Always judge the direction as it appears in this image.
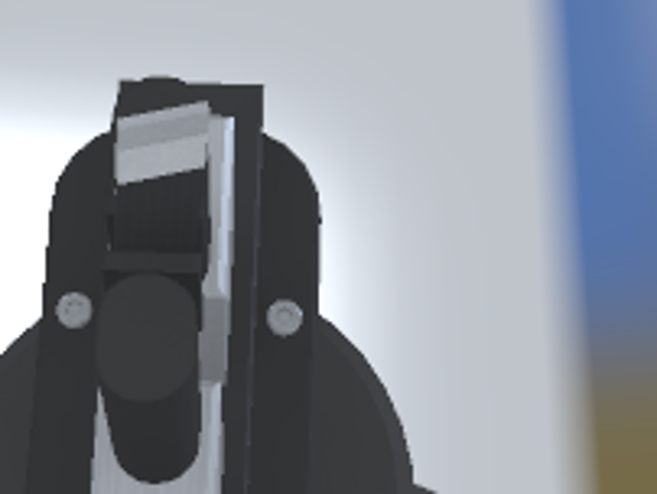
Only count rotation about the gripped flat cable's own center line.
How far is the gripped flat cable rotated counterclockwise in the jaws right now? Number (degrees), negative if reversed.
17
